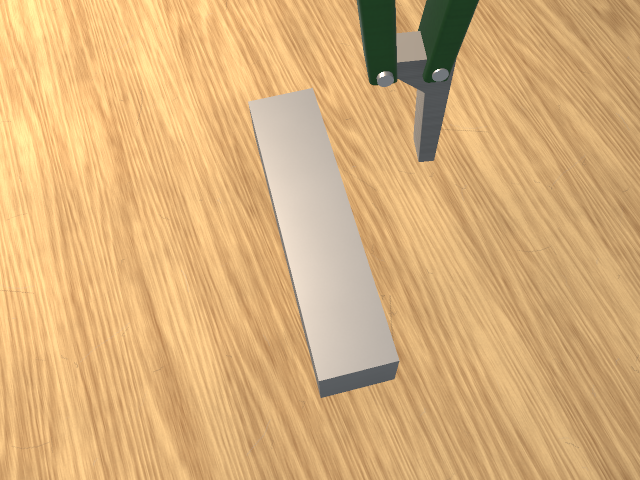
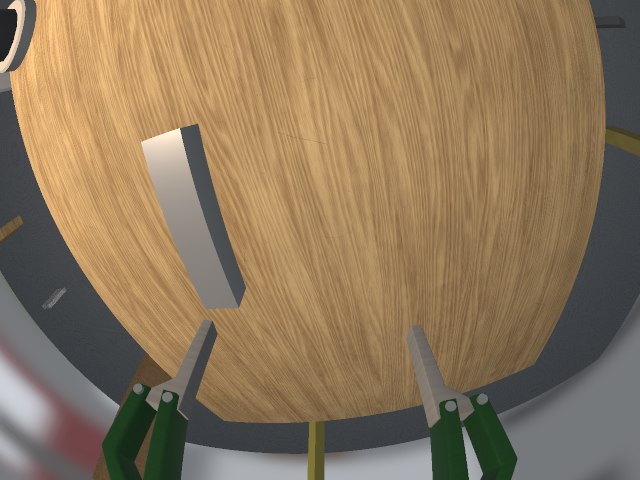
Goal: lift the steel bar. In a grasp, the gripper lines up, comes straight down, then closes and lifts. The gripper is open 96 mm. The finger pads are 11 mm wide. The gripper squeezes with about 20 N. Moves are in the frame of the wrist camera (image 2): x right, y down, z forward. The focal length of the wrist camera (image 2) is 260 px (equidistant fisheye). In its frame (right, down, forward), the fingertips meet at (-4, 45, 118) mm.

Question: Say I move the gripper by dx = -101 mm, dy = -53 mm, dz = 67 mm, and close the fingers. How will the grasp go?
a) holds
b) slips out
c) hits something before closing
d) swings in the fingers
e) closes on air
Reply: a

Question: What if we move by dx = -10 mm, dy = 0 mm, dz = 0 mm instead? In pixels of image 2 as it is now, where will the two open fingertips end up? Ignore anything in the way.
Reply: (197, 325) and (388, 333)

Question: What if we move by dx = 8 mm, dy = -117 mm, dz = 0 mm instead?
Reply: (234, 101) and (417, 105)
